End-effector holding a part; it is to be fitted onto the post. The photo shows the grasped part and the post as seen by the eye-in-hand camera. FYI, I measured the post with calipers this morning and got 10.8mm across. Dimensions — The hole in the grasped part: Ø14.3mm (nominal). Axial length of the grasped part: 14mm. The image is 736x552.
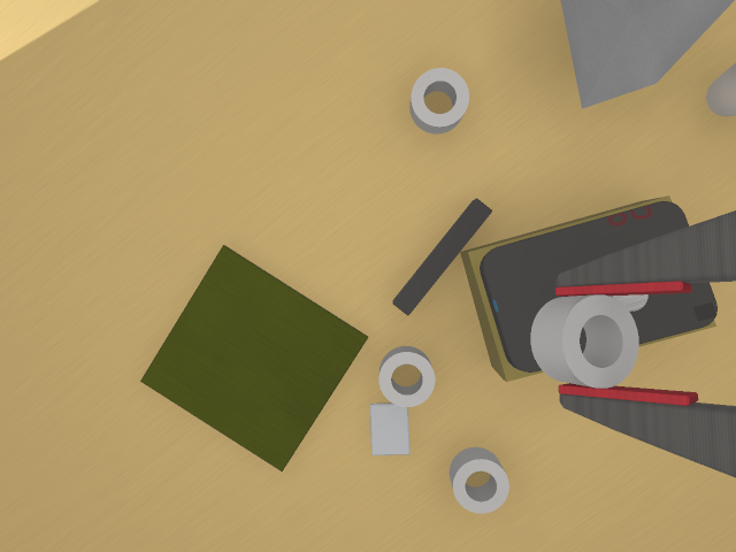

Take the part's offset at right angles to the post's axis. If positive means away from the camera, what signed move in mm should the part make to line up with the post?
+24.2 mm

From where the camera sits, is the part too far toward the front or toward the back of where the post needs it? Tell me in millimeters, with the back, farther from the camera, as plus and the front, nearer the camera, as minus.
-24.2 mm

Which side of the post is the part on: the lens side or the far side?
the lens side

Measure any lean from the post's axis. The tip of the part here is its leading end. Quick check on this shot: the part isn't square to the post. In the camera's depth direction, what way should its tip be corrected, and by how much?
Away from the camera, 22°

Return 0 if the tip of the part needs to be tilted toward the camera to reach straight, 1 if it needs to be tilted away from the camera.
1

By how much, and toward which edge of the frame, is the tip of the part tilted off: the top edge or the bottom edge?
3° toward the top edge

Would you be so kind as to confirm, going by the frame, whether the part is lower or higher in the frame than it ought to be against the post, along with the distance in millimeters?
Lower, 12.2 mm

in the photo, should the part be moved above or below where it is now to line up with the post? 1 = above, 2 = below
1
